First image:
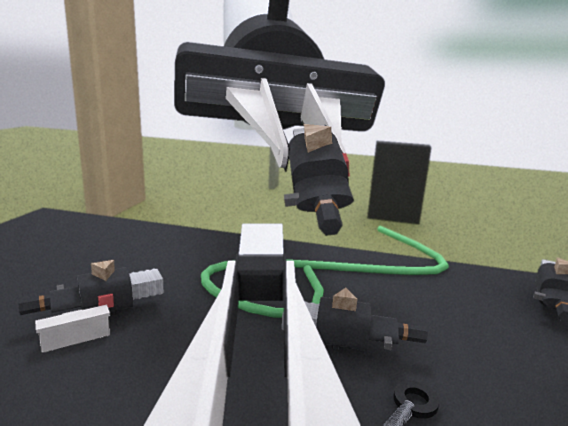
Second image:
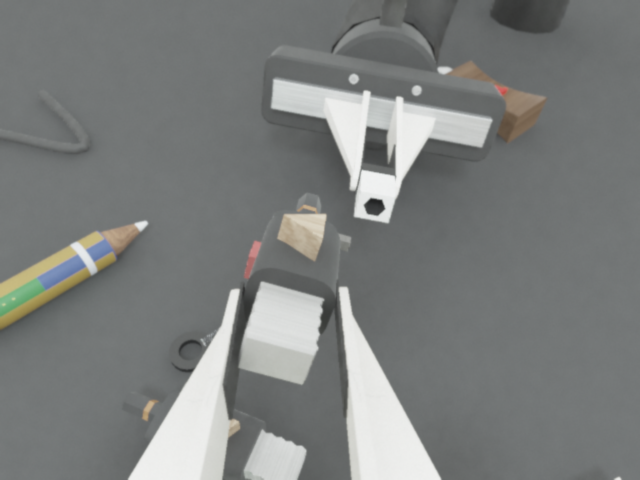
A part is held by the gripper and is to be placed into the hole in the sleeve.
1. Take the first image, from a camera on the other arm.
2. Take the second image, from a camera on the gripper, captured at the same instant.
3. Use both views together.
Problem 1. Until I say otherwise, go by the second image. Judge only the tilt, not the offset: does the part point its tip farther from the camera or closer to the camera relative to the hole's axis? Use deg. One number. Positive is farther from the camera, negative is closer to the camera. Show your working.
If it were straight, the part would be seen about 30° from end-on
It's seen about 28° from end-on
Its back end leans 30 - 28 = 2° closer to the camera, so its tip points farther from the camera
So: 2

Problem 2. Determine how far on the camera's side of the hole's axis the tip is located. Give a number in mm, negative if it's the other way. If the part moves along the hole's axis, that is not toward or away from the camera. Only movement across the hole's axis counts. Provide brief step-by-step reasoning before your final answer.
The second image: tip at (310, 202), hole at (374, 206)
The first image: tip at (330, 227), hole at (262, 237)
Let g be the gap along the axis, d the offset away from the second image's camera, and s the offset to the right in the second image
s ≈ -23.0 mm
In the second image it looks -1.2 mm out along the axis: 0.5 g + 0.86 d + 0.12 s = -1.2
In the first image it looks 4.4 mm out along the axis: 0.58 g - 0.81 d = 4.4
Solving: g = 5.6 mm, d = -1.4 mm
So: 1.4

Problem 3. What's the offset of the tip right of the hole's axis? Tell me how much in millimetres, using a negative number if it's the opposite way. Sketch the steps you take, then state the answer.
Tip at (310, 202), hole at (374, 206)
Gap along the axis ≈ 5.5 mm
Pushed straight in, it lands at (312, 194)
Its miss has a component of 63.5 px left
Scale that way ≈ 2.76 px/mm
Offset = 63.5 / 2.76 = 23.0 mm
So: -23.0

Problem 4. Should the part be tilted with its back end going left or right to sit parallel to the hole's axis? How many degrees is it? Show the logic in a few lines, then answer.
Tip at (310, 202)
50 mm back along its center line: (291, 289)
If it were straight, that would be at (285, 294)
The difference has a component of 4.9 px right
At about 3.78 px/mm, that's 4.9 / 3.78 = 1.3 mm
Its back end leans asin(1.3 / 50) = 1° that way, so its tip points left
So: Left, 1°
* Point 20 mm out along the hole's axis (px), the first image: (263, 206)
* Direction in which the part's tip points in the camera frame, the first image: [0.03, 0.56, -0.83]
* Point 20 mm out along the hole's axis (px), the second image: (373, 237)
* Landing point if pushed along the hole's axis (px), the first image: (332, 236)
